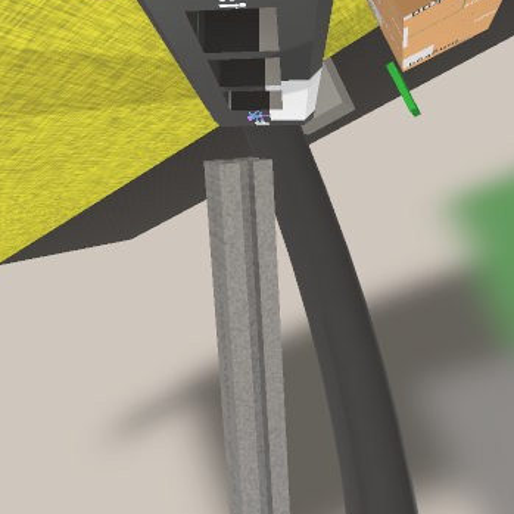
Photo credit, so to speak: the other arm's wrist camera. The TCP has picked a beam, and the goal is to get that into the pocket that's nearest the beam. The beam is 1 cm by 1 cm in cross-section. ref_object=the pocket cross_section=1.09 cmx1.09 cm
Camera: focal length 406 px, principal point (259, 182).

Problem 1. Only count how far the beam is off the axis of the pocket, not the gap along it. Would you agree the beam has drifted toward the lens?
Yes
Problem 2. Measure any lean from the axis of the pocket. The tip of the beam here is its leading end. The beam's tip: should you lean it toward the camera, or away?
away
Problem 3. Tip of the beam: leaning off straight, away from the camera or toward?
Toward
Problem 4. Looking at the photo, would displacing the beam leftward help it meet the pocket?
No
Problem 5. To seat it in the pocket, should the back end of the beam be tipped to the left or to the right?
left
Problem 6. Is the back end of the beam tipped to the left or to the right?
right
